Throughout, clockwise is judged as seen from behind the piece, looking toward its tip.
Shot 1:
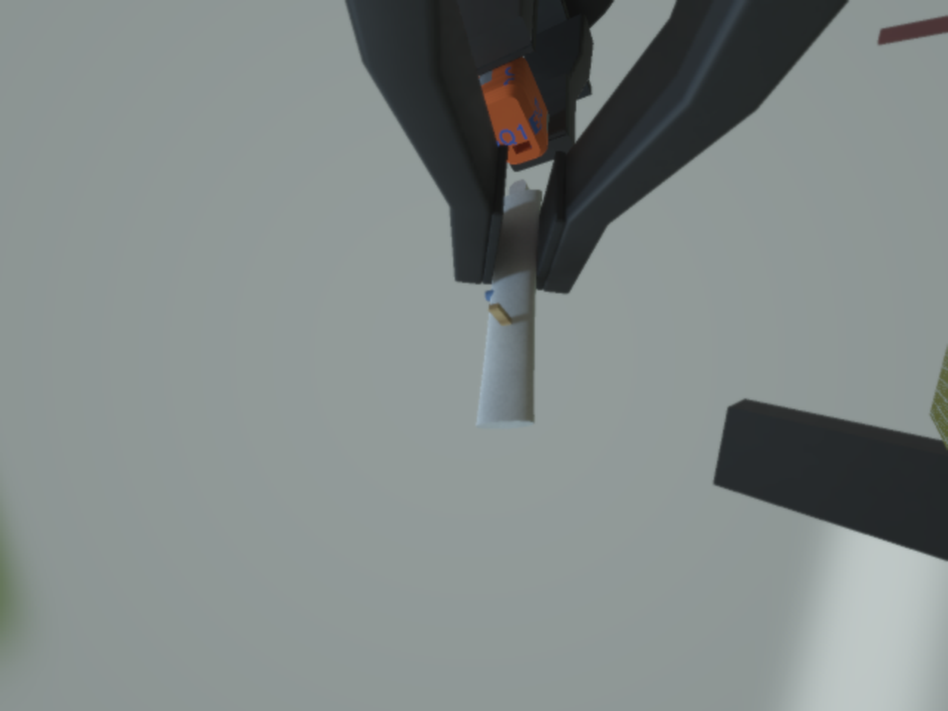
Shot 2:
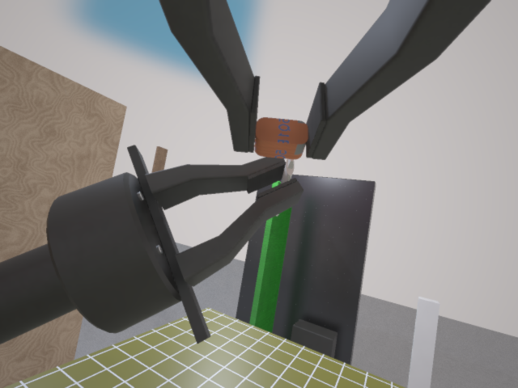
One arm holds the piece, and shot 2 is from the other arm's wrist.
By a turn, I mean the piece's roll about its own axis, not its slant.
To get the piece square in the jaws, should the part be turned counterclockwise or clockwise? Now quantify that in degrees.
Clockwise, 31 degrees

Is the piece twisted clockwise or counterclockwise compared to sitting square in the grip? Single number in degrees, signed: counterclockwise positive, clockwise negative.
31

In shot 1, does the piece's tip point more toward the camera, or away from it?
Away
